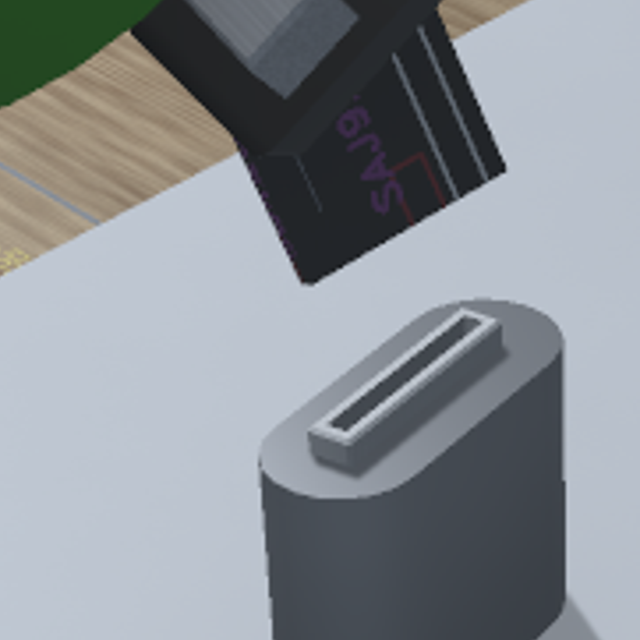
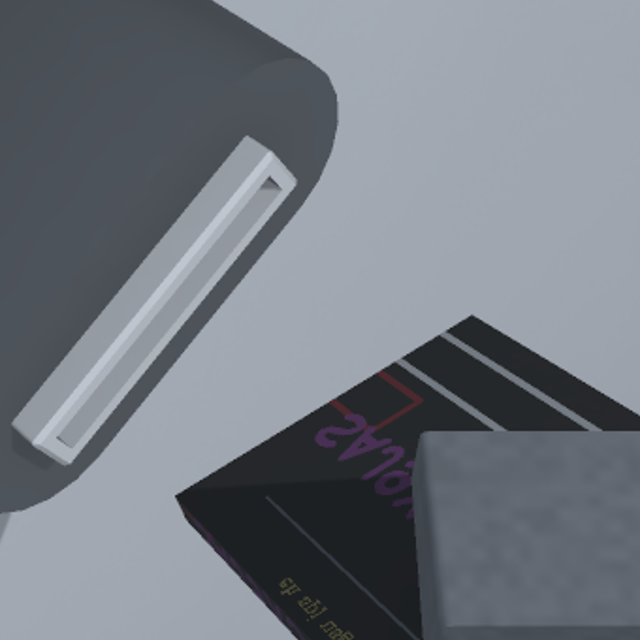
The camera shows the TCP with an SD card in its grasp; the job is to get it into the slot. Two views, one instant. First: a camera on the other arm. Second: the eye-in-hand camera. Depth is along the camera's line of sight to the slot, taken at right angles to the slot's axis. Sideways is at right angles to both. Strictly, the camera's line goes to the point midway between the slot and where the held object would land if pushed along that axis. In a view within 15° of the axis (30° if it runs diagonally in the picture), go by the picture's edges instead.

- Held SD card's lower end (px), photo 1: [406, 228]
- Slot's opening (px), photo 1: [407, 371]
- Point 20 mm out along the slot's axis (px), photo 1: [398, 194]
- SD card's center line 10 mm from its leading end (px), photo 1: [363, 135]
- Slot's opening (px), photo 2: [170, 312]
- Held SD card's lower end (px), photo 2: [330, 414]
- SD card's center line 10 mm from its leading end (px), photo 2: [403, 472]
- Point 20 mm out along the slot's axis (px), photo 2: [365, 465]
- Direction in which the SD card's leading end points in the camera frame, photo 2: [-0.39, -0.26, 0.88]
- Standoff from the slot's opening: 16 mm
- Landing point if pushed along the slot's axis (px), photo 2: [180, 297]
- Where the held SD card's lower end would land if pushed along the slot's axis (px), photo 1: [412, 365]
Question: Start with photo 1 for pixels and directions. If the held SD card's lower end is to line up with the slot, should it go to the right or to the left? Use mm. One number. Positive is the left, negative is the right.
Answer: +1
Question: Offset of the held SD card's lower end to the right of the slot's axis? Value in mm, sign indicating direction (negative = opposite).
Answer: +1
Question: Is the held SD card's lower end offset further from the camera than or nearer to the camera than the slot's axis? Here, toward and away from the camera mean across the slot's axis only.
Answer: Further
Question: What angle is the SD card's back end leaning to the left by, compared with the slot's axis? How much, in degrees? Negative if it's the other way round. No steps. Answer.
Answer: +21
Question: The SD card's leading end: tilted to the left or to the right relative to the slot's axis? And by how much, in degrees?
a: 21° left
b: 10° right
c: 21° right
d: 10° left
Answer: c
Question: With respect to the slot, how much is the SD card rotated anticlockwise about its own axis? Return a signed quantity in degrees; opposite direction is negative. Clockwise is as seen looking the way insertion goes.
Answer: -22
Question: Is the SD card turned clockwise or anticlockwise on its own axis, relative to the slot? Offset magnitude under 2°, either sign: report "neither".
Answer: Clockwise
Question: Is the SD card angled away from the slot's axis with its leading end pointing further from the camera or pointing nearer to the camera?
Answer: Nearer
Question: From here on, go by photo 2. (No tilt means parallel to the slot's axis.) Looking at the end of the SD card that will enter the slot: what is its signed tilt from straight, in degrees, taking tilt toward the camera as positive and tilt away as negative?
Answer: -26°
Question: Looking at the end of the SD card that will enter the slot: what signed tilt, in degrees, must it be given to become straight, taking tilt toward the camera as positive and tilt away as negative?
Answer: 26°
